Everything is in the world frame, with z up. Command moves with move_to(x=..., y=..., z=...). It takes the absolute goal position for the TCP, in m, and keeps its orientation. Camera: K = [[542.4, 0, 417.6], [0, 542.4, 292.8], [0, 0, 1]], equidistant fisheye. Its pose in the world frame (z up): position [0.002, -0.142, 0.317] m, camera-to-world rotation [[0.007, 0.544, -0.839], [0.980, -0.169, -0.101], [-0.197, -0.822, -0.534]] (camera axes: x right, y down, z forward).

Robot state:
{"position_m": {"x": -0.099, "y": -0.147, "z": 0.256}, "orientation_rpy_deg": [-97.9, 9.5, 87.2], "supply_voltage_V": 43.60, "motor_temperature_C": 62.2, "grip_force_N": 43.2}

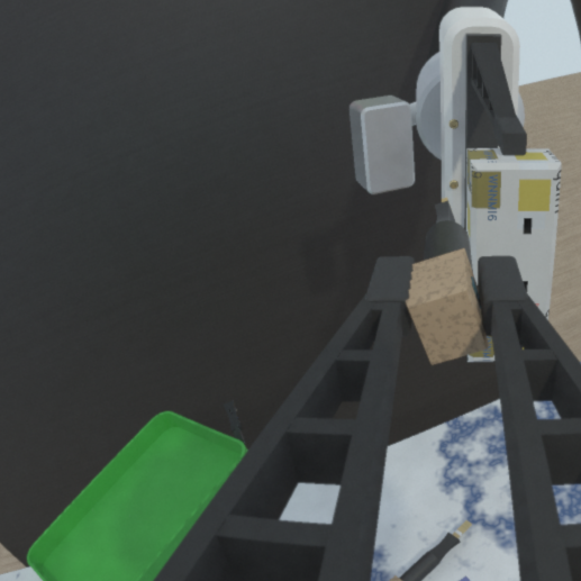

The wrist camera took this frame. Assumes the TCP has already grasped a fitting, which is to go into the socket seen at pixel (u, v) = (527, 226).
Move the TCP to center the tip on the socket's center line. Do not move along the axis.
move_to(x=-0.098, y=-0.123, z=0.244)

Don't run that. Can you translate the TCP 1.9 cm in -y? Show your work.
Now at {"x": -0.099, "y": -0.147, "z": 0.256}
Move by {"x": 0.000, "y": -0.019, "z": 0.000}
x: -0.099 + 0.000 = -0.099
y: -0.147 - 0.019 = -0.166
z: 0.256 + 0.000 = 0.256
Final answer: move_to(x=-0.099, y=-0.166, z=0.256)

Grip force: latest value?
43.2 N
